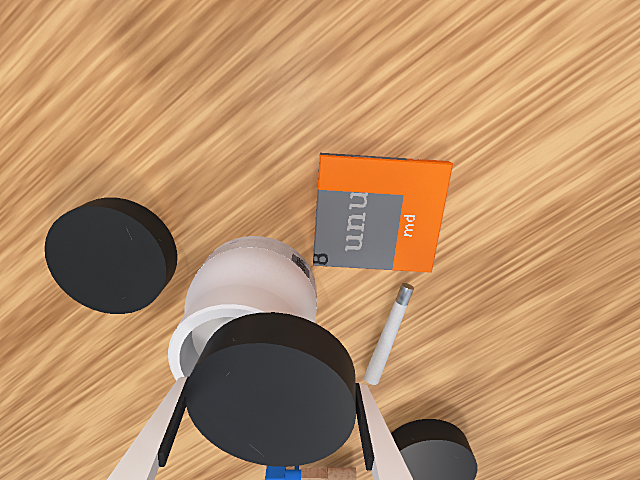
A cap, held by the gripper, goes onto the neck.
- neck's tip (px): (235, 364)
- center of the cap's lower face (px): (278, 375)
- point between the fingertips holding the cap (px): (274, 384)
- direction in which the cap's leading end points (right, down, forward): [0.08, -0.42, 0.90]
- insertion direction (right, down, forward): [0.00, -0.37, 0.93]
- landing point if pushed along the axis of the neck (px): (280, 357)
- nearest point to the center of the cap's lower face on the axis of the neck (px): (229, 381)
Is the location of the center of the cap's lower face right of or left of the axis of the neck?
right
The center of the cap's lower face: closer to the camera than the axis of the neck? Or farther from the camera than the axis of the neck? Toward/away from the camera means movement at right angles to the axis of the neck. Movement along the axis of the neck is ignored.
closer
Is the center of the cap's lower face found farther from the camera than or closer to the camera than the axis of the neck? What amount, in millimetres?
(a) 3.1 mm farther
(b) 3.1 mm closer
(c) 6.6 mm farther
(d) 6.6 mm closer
d
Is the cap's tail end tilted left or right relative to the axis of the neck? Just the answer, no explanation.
left
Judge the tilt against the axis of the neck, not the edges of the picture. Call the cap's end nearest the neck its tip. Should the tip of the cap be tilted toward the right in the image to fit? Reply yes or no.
no
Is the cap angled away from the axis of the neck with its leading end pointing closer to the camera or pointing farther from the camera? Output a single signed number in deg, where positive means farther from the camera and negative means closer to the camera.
-5
